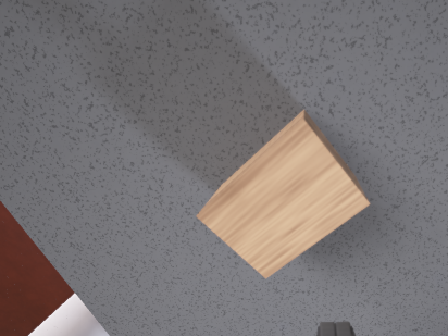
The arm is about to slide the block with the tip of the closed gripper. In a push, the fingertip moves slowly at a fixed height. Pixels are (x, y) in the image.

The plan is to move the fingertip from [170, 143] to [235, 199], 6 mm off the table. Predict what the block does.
It slides, and turns counterclockwise by about 25° (seen from above).
